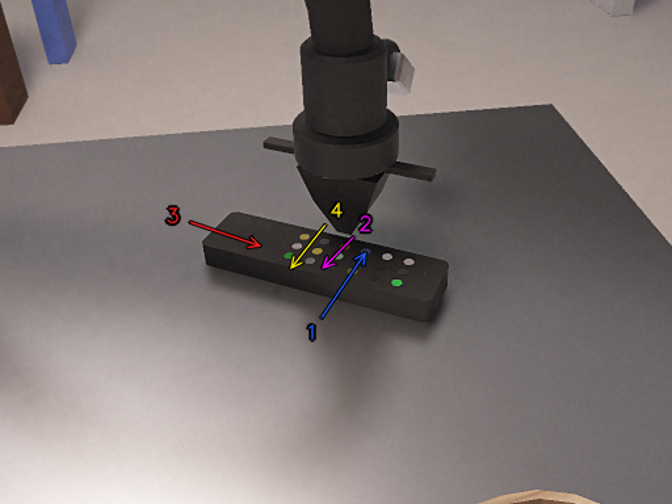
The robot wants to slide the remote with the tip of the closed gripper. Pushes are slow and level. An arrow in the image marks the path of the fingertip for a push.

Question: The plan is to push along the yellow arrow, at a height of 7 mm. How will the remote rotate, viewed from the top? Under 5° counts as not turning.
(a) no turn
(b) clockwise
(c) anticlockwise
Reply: c
